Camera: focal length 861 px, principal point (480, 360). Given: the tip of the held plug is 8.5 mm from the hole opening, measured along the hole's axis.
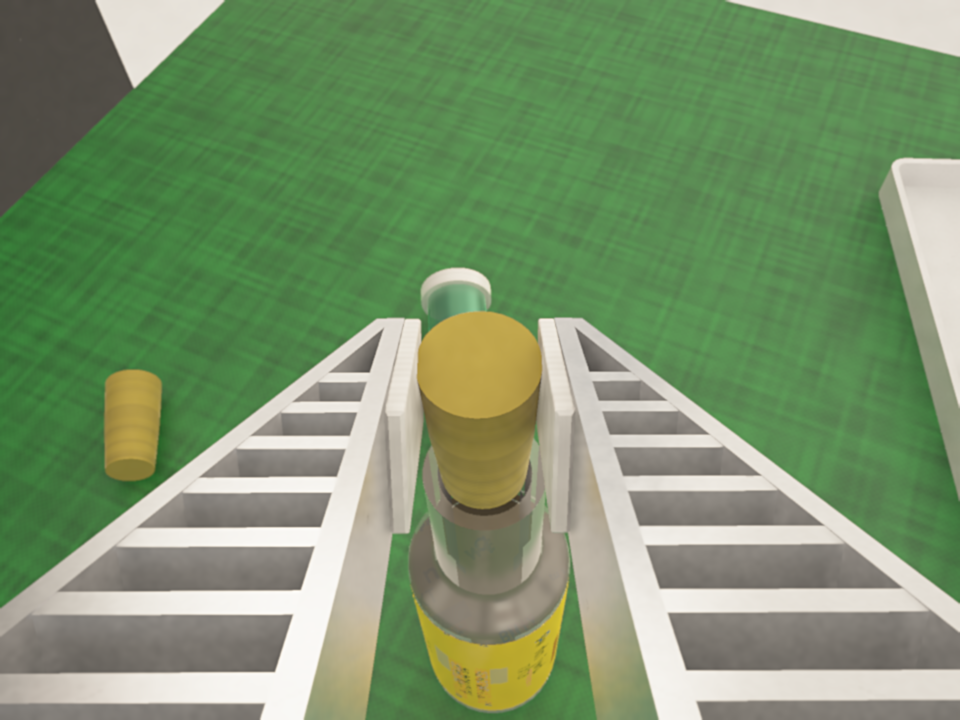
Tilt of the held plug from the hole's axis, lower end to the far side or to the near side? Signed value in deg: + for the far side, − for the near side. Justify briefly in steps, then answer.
If it were straight, the held plug would be seen about 27° from end-on
It's seen about 27° from end-on
Its top leans 27 - 27 = 0°
=> 0

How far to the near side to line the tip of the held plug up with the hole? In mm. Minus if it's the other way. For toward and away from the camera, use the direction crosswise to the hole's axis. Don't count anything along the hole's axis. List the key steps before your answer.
Lower end at (483, 469), hole at (484, 471)
Gap along the axis ≈ 8.5 mm
Pushed straight in, it lands at (484, 489)
Its miss has a component of 17.5 px to the near side
Scale that way ≈ 4.83 px/mm
Offset = 17.5 / 4.83 = 3.6 mm
=> -3.6

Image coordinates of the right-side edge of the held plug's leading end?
(526, 467)

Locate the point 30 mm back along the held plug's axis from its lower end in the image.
(479, 379)

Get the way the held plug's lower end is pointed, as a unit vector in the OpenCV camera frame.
[0.02, 0.56, 0.83]

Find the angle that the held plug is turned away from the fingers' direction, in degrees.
57°

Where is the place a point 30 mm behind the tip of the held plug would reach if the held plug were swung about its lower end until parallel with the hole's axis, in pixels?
(479, 379)

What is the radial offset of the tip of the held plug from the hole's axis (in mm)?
3.6 mm
